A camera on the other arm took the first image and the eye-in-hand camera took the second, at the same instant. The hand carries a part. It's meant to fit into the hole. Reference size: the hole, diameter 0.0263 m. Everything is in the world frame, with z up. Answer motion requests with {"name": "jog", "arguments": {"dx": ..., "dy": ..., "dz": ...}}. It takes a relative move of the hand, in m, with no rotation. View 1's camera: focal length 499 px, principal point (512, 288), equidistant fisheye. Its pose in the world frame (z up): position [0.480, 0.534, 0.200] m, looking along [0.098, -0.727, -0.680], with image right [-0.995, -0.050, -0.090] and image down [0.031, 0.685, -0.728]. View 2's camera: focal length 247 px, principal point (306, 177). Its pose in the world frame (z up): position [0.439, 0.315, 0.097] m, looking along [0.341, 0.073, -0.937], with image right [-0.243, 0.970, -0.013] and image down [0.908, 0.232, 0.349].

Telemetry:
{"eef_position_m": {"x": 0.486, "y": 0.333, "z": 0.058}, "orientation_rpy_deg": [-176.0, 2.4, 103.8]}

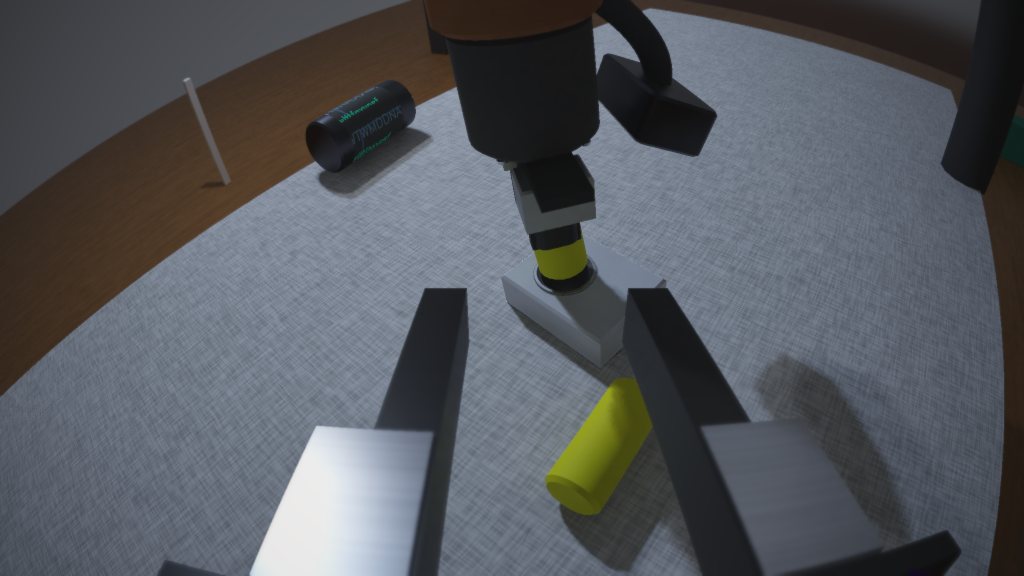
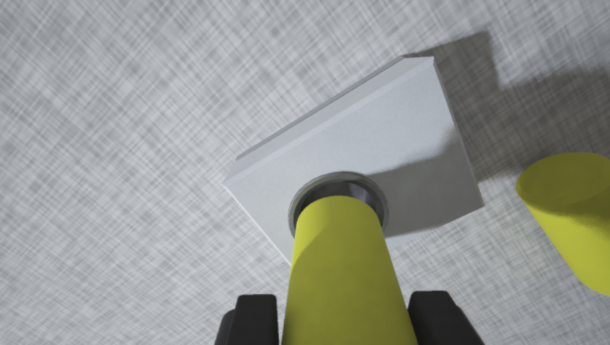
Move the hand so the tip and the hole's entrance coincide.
{"name": "jog", "arguments": {"dx": -0.001, "dy": 0.001, "dz": -0.003}}
